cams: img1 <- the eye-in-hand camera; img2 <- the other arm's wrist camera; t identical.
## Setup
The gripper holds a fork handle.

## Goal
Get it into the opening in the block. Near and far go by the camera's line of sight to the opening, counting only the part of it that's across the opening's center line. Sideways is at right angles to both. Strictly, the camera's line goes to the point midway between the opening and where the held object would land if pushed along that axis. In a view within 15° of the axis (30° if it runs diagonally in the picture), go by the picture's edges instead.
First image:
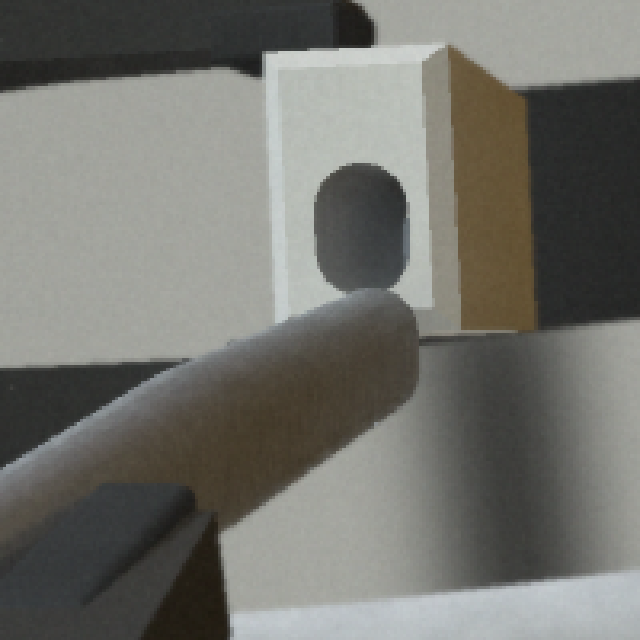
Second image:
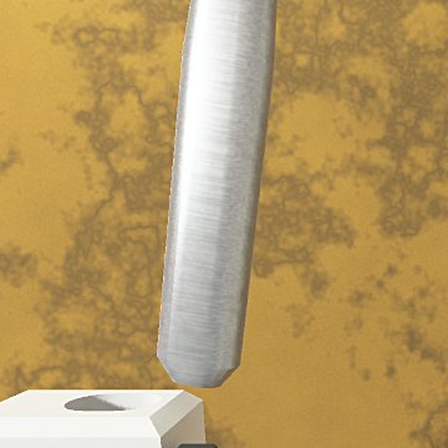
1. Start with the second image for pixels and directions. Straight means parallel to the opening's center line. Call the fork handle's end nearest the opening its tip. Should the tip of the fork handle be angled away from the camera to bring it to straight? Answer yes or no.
no

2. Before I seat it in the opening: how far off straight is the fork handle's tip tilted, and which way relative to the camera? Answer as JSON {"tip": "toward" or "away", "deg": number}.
{"tip": "away", "deg": 4}

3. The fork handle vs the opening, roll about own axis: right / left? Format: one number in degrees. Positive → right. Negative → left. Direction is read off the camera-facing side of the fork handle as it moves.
-4

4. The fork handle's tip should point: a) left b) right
b

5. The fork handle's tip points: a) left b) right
a

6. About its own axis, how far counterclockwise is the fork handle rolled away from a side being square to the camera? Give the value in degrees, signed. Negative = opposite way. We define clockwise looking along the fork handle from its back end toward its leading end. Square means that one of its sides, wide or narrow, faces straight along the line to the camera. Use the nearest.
-19

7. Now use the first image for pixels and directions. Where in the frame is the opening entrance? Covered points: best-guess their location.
(361, 229)

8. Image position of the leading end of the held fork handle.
(386, 344)

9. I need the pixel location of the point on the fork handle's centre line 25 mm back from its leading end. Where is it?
(308, 388)

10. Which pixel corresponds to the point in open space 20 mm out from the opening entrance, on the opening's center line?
(298, 215)

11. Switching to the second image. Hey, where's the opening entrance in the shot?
(113, 401)

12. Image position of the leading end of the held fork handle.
(196, 381)

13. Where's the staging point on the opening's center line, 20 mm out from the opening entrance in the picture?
(101, 281)

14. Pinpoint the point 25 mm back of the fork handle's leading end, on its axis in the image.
(211, 234)

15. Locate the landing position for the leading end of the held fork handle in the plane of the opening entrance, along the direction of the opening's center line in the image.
(197, 397)

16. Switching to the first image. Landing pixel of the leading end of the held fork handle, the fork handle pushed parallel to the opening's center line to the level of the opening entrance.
(393, 344)

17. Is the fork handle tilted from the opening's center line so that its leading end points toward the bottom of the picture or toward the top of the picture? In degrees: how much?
9° up

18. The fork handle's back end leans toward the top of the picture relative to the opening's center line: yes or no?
no
